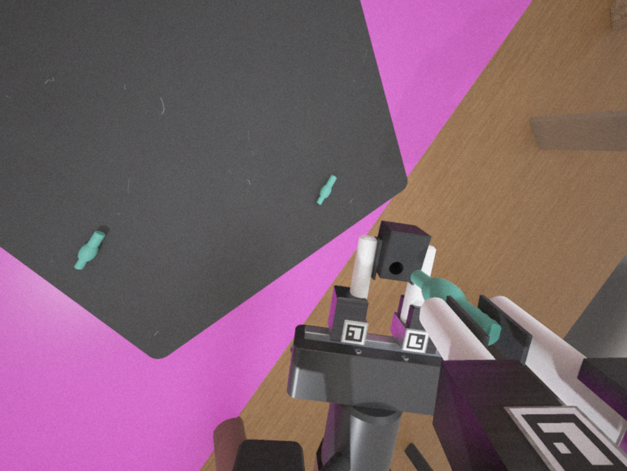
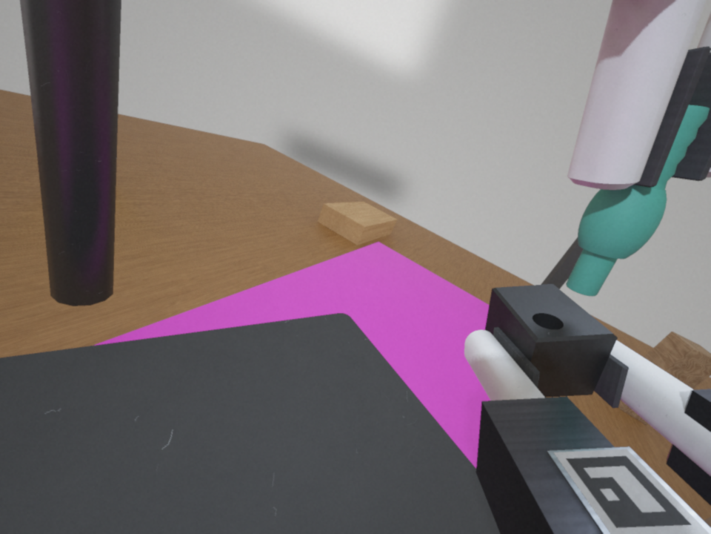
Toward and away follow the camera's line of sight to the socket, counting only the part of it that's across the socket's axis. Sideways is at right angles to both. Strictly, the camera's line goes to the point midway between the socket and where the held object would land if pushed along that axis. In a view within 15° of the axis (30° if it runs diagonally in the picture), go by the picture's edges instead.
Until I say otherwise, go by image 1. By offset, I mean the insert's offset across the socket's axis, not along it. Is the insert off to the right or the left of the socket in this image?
The right

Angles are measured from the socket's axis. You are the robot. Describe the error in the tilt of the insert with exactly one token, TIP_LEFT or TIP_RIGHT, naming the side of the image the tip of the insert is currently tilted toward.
TIP_LEFT

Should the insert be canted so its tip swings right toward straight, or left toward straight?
Right

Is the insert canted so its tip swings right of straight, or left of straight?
Left

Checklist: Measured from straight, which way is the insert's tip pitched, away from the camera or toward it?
The tip is pitched 7.3° toward the camera.

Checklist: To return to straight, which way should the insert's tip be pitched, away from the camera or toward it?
The tip should be pitched 7.3° away from the camera.

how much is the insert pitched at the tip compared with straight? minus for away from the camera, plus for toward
+7.3°
